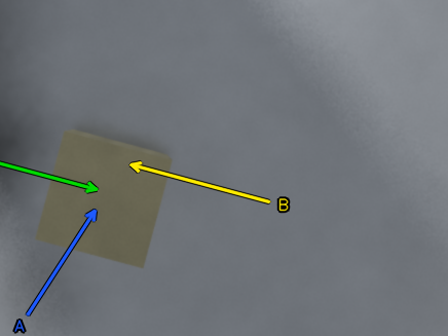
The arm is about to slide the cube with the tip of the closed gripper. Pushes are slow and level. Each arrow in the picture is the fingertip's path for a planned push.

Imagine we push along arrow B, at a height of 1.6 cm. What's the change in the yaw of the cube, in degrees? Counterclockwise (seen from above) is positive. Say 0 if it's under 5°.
53
